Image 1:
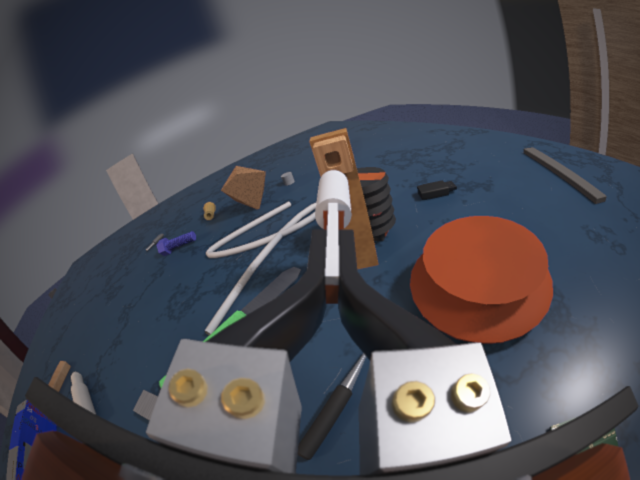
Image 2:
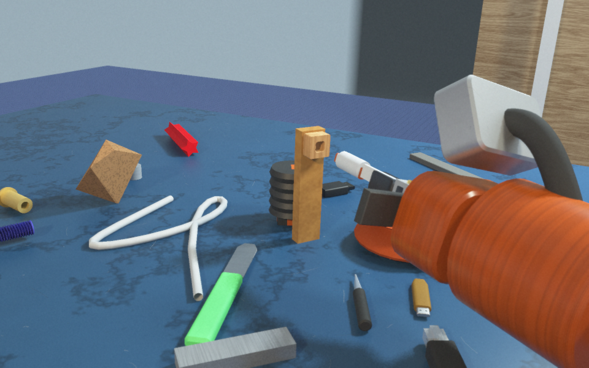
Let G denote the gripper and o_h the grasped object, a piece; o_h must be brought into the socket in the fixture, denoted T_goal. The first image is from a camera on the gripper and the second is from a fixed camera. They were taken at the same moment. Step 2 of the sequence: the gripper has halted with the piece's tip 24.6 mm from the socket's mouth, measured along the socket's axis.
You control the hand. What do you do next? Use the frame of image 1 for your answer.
Roll the piece 14.9 deg counterclockwise, as seen from its rear end. Move the piece 1 mm to the near side. Then guide it straight in.
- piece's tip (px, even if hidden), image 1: (333, 179)
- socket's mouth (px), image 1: (333, 159)
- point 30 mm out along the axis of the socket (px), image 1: (332, 182)
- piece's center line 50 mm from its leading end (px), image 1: (332, 253)
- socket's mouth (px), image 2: (320, 146)
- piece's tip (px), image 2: (338, 157)
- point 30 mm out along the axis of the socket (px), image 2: (342, 158)
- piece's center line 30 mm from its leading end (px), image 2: (363, 170)
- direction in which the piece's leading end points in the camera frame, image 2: [-0.49, -0.32, 0.81]
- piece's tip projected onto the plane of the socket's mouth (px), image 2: (320, 148)
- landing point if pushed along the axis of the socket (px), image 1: (333, 162)
